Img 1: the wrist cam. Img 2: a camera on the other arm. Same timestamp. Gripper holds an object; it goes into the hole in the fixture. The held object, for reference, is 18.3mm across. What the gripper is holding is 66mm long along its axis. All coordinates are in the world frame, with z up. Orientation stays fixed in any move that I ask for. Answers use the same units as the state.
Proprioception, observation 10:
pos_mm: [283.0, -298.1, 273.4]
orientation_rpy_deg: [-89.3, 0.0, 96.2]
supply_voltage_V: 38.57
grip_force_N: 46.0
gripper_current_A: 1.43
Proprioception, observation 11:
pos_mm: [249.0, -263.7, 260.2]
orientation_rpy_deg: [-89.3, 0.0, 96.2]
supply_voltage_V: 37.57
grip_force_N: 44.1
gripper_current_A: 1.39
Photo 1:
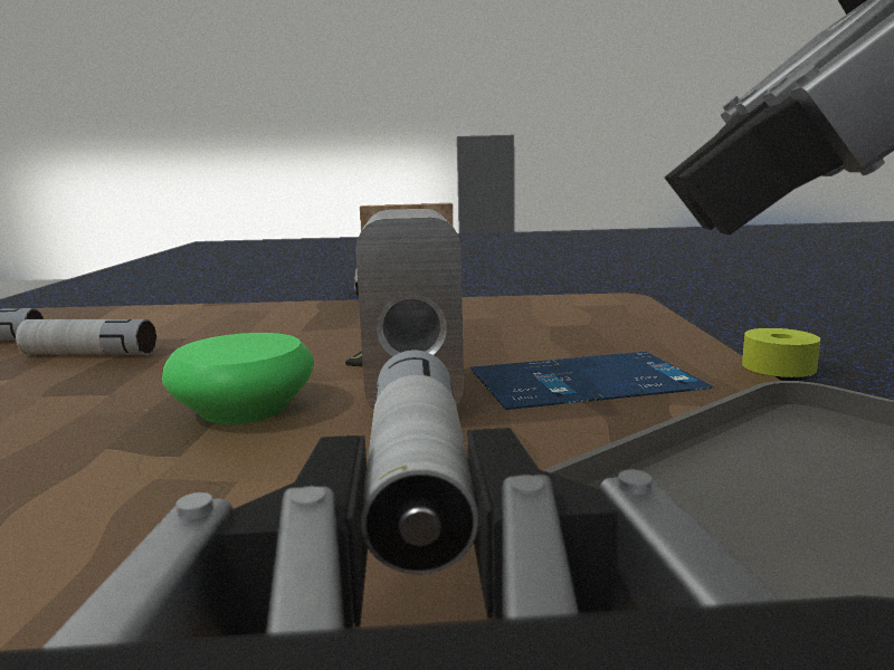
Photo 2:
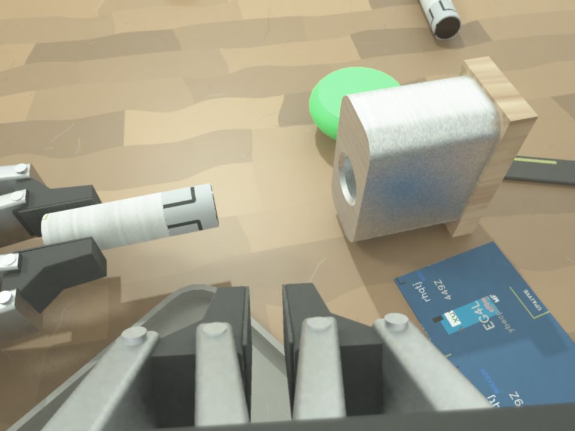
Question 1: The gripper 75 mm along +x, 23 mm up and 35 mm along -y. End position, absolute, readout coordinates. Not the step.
[324.0, -298.7, 283.2]
